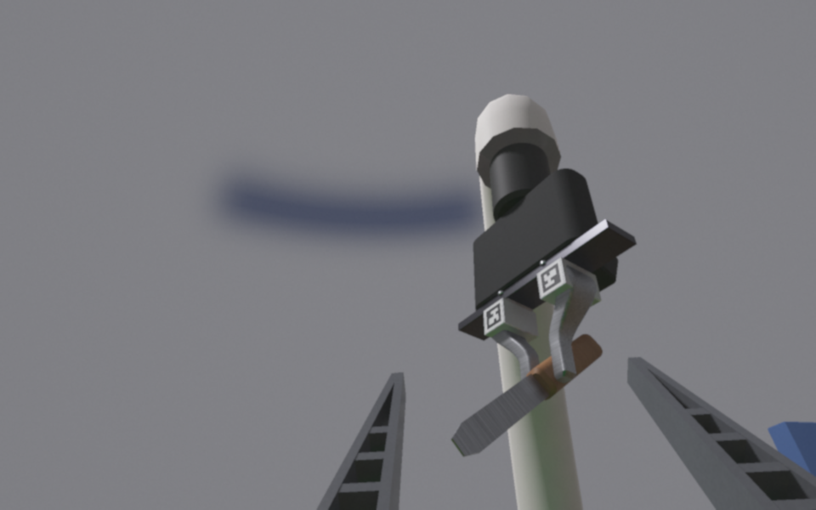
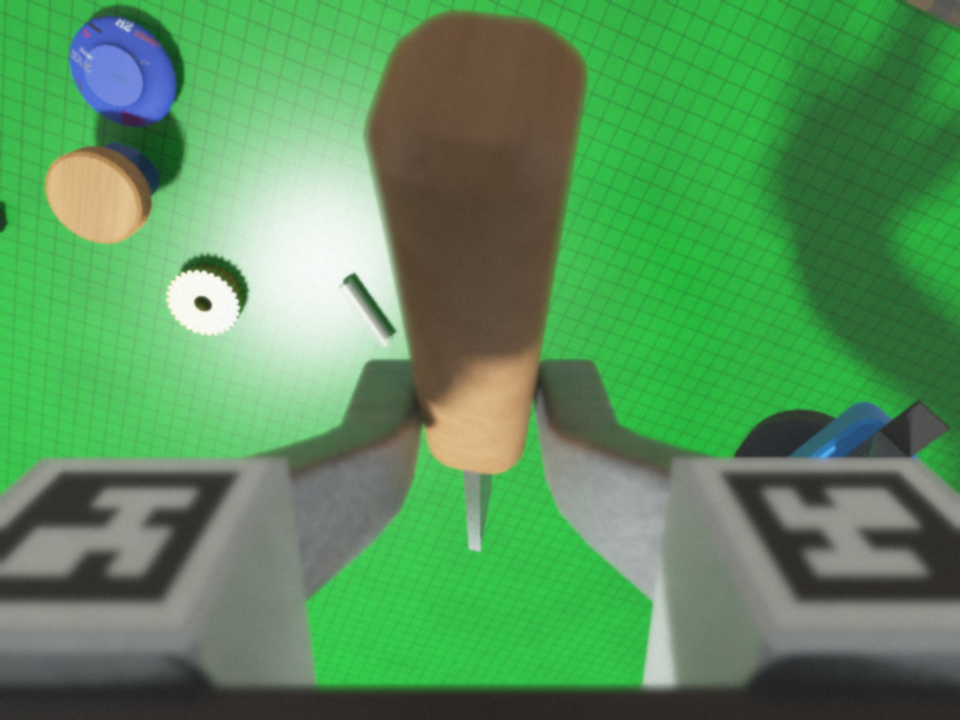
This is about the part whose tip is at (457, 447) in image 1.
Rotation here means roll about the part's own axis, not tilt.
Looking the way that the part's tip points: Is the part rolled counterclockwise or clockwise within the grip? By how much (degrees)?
clockwise, 11 degrees
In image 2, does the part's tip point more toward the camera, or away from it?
away
